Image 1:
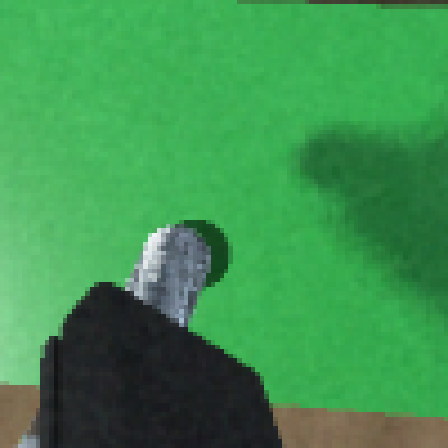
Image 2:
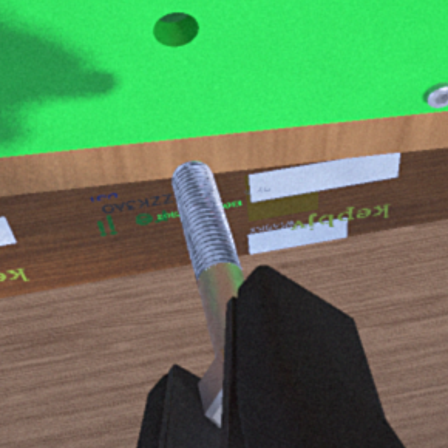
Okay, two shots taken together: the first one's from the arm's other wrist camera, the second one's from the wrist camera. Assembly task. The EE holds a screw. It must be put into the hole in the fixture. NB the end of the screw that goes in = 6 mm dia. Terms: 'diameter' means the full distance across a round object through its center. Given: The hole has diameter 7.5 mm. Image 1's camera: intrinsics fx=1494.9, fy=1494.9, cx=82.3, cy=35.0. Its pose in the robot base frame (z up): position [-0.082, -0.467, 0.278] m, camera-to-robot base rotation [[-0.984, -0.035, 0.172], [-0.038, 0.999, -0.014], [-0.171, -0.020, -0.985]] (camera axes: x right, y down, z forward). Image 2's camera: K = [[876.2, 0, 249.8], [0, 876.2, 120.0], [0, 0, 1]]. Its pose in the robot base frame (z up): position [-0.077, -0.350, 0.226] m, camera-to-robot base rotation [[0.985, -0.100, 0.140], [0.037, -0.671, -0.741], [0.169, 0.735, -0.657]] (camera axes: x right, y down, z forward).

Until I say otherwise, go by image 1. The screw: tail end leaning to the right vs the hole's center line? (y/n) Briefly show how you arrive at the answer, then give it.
Tip at (177, 255)
10 mm back along its center line: (157, 301)
If it were straight, that would be at (164, 270)
The difference has a component of 6.7 px to the left
At about 12.22 px/mm, that's 6.7 / 12.22 = 0.5 mm
Its tail end leans asin(0.5 / 10) = 3° that way, so its tip points to the right
=> no

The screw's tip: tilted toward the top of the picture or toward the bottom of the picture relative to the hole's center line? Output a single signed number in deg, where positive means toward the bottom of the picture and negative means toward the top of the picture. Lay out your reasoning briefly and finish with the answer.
Tip at (177, 255)
10 mm back along its center line: (157, 301)
If it were straight, that would be at (164, 270)
The difference has a component of 31.9 px toward the bottom of the picture
At about 12.33 px/mm, that's 31.9 / 12.33 = 2.6 mm
Its tail end leans asin(2.6 / 10) = 15° that way, so its tip points toward the top of the picture
=> -15

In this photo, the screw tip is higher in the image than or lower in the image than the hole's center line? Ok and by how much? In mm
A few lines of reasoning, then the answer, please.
Tip at (177, 255), hole at (195, 253)
Gap along the axis ≈ 27.8 mm
Pushed straight in, it lands at (206, 222)
Its miss has a component of 31.5 px toward the top of the picture
Scale that way ≈ 9.44 px/mm
Offset = 31.5 / 9.44 = 3.3 mm
=> 3.3 mm higher
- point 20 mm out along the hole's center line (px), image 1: (174, 280)
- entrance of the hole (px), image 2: (176, 29)
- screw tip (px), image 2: (191, 176)
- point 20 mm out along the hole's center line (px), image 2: (191, 120)
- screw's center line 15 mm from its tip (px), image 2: (210, 243)
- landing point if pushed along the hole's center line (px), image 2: (170, 45)

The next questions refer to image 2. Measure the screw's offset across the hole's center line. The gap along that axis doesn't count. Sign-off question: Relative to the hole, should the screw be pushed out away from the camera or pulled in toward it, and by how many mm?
In toward the camera, 3.3 mm
